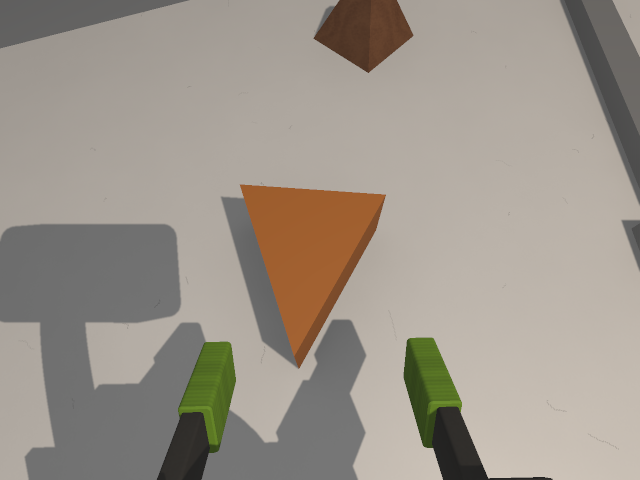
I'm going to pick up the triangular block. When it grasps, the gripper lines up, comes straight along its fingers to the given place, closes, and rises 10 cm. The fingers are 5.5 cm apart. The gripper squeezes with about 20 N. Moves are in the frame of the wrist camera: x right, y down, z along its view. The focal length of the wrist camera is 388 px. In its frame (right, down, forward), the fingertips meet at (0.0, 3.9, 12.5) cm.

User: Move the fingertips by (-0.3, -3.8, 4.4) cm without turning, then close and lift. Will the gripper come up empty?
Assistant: No.

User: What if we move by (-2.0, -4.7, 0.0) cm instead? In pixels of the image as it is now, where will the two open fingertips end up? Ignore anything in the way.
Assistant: (172, 217) and (343, 214)
